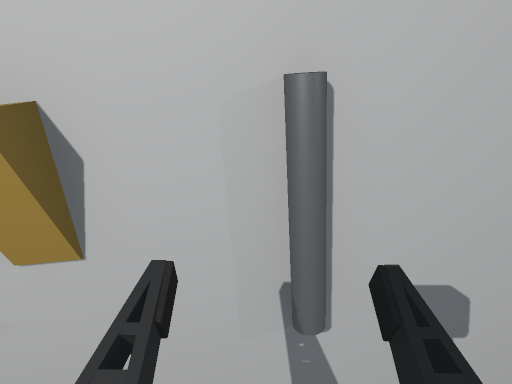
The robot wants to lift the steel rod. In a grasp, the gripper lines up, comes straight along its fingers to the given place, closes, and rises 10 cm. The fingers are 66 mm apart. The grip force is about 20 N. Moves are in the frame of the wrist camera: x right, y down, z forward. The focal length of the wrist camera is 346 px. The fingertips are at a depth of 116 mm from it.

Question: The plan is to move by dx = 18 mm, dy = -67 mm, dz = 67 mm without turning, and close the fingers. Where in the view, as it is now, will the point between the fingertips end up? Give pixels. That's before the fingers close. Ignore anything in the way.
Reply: (302, 116)

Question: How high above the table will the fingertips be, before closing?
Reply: 18 mm

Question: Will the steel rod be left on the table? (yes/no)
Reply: yes
